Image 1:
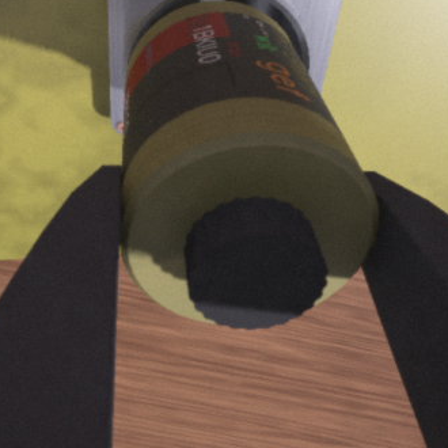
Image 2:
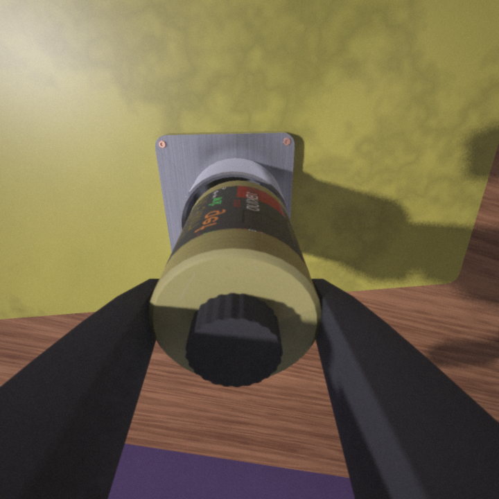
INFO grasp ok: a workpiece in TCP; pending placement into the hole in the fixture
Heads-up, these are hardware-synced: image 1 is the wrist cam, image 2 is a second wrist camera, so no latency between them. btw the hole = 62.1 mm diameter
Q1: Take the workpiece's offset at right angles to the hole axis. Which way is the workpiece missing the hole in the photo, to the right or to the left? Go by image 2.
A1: It's missing it to the right.

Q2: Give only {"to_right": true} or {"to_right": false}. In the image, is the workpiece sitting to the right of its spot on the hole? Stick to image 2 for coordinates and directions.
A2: {"to_right": true}

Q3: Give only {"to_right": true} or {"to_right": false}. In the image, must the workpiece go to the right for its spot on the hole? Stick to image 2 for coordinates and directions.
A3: {"to_right": false}
